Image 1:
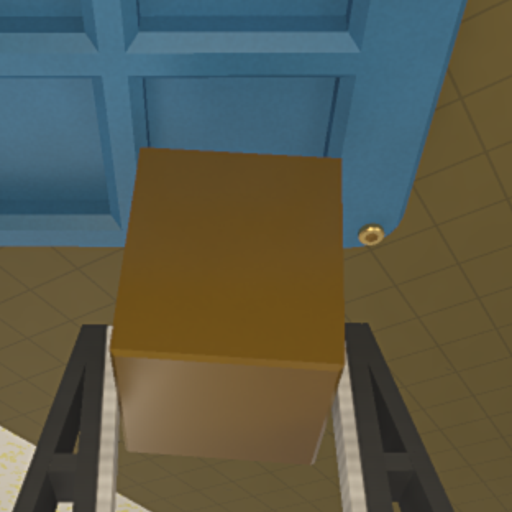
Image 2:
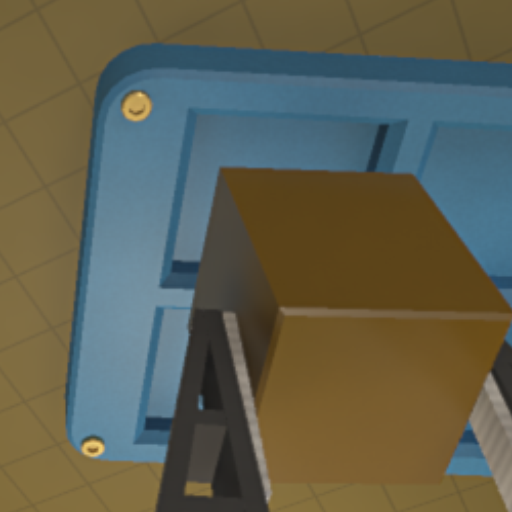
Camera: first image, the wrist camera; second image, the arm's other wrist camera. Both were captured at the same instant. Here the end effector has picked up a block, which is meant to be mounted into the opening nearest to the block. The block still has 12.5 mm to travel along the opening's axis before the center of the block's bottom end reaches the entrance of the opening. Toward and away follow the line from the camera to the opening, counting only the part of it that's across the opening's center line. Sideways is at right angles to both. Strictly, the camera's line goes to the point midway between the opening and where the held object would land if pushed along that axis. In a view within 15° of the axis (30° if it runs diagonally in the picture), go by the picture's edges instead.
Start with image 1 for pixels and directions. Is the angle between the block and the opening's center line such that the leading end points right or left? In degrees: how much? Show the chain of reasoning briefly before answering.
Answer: Leading end at (235,217)
30 mm back along its center line: (224,379)
If it were straight, that would be at (237,377)
The difference has a component of 13.1 px left
At about 7.11 px/mm, that's 13.1 / 7.11 = 1.8 mm
Its rear end leans asin(1.8 / 30) = 3° that way, so its leading end points right
Answer: right, 3°
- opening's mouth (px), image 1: (237,161)
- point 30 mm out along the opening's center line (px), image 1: (239,305)
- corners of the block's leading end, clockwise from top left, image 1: (145,147), (336,157), (312,275), (153,265)
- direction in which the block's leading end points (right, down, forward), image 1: [0.08, -0.86, 0.50]
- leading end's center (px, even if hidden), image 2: (293,251)
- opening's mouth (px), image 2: (276,208)
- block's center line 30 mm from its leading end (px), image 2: (353,376)
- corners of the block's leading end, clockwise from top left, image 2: (222,168), (406,175), (357,325), (190,321)
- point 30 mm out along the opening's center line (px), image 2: (315,322)
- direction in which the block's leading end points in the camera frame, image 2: [-0.06, -0.60, 0.79]
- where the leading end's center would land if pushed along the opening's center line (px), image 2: (278,208)
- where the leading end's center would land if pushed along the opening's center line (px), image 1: (235,161)
